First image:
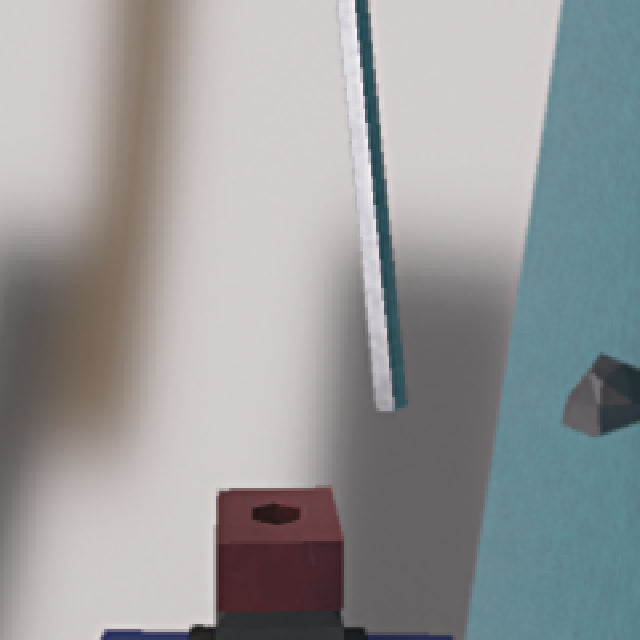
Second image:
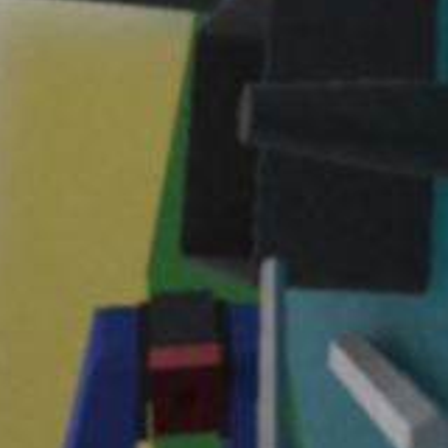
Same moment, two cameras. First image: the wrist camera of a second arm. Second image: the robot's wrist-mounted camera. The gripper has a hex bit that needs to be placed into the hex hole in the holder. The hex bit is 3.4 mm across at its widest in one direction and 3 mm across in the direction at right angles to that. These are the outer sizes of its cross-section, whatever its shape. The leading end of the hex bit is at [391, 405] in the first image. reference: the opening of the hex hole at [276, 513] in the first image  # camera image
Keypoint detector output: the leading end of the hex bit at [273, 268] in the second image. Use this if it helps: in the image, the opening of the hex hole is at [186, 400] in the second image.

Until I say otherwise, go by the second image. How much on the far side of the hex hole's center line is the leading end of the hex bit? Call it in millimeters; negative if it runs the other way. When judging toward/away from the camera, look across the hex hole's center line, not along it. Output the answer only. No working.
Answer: -17.8
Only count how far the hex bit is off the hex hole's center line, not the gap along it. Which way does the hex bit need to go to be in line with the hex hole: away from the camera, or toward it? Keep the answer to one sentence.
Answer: It needs to go away from the camera.
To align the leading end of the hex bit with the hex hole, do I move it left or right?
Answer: left
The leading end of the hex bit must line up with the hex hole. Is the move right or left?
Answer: left
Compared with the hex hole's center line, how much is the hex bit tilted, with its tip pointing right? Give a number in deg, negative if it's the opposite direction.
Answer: 6.2
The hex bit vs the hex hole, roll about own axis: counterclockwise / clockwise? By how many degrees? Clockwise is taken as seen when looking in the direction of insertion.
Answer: Hard to tell from this view: probably between 24.0° clockwise and 5.0° counterclockwise. A closer look or another angle would help.
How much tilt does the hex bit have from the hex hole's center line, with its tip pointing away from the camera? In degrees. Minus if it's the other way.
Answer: -1.3
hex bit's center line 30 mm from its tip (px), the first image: [361, 101]
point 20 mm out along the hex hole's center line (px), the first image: [277, 259]
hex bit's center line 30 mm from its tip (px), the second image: [274, 401]
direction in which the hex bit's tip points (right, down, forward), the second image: [-0.01, -0.19, 0.98]
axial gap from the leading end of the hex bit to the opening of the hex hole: 2.4 mm
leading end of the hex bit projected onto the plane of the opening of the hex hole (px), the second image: [272, 261]
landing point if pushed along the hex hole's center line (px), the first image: [391, 429]
